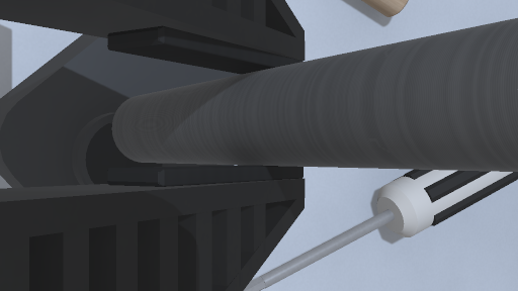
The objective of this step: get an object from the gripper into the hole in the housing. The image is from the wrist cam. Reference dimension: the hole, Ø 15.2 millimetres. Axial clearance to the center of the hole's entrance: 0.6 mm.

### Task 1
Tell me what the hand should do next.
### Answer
Tilt the object's rear end 3° toward the bottom of the picture and 4° to the near side, pivoting on its tip. Shift the object 6.1 mm toward the bottom of the picture and 2.4 mm to the near side. Then push it straight in.
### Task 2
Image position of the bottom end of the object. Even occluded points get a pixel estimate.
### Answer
(141, 129)
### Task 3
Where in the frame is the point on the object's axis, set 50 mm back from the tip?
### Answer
(287, 116)
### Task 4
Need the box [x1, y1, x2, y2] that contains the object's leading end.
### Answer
[116, 102, 166, 155]
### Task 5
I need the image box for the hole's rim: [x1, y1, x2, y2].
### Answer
[85, 119, 162, 198]
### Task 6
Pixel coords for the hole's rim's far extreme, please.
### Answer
(162, 163)
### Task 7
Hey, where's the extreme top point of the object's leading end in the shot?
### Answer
(144, 102)
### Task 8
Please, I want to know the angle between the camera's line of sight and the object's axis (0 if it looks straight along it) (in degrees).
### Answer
22°
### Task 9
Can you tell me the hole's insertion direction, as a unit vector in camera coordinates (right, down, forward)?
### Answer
[-0.44, -0.05, 0.90]
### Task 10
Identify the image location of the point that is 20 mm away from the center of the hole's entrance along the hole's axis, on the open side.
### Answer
(159, 165)
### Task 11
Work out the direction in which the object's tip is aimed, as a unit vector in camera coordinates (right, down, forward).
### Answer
[-0.51, 0.00, 0.86]
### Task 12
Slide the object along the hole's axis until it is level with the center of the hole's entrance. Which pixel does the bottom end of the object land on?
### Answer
(140, 129)
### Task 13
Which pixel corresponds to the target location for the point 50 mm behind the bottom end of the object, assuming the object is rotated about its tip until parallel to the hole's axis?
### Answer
(261, 134)
